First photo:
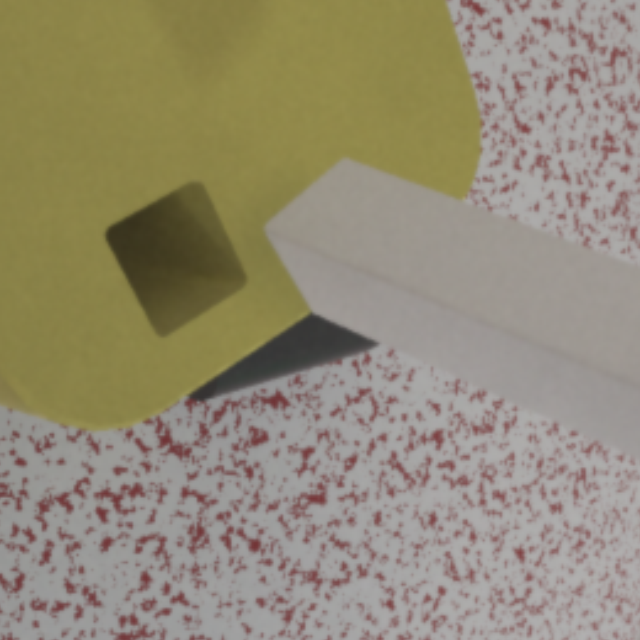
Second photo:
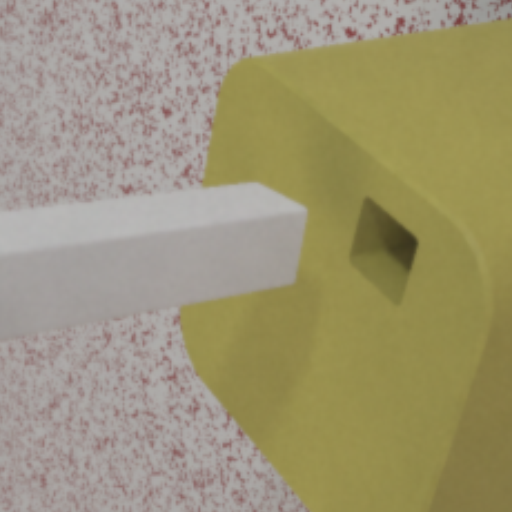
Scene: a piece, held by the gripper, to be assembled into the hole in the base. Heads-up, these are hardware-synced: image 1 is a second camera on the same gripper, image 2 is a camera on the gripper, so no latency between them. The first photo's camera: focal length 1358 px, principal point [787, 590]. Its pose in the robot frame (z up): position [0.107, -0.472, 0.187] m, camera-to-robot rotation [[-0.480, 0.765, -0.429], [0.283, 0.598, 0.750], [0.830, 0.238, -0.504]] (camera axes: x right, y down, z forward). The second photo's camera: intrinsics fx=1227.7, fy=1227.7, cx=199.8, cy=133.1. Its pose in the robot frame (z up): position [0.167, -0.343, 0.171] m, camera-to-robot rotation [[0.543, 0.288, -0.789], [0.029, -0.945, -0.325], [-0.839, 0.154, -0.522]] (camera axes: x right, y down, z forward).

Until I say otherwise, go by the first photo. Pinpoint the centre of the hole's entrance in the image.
[179, 258]

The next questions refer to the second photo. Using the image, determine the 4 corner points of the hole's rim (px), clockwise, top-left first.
[365, 193], [419, 239], [399, 309], [347, 261]

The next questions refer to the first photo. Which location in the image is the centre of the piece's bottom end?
[326, 235]

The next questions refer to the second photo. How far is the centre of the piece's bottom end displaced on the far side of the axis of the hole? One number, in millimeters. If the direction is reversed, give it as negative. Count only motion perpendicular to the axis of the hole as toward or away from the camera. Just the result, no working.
5.8

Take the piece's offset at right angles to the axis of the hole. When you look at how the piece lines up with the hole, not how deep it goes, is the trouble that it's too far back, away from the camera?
Yes

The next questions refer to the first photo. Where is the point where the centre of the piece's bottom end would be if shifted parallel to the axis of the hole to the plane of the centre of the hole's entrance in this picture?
[248, 222]

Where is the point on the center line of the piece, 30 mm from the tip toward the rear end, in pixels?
[559, 331]

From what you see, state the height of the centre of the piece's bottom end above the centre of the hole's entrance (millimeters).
11.6 mm

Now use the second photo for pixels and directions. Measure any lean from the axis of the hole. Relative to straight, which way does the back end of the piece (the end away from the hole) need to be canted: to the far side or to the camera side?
Far side

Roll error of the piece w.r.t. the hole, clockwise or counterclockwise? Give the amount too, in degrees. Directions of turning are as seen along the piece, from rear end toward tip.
Counterclockwise, 11°

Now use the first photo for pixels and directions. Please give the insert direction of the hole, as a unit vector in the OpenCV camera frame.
[-0.83, -0.24, 0.50]

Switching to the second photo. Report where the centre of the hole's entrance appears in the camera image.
[382, 251]

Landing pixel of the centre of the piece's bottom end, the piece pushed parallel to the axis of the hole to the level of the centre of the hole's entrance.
[345, 215]

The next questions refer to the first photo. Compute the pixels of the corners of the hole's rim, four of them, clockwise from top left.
[100, 231], [200, 176], [250, 283], [159, 340]

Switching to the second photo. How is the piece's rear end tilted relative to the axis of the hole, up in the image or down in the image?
Up

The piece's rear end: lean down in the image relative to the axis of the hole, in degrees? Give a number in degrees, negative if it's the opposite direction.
-3

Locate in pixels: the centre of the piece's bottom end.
[277, 231]

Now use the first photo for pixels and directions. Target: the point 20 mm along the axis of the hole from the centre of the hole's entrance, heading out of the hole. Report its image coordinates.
[318, 285]

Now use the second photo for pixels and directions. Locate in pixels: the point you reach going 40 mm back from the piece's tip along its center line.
[17, 272]

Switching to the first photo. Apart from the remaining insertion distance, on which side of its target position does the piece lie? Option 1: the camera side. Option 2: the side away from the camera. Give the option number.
2

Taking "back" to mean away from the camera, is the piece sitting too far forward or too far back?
too far back
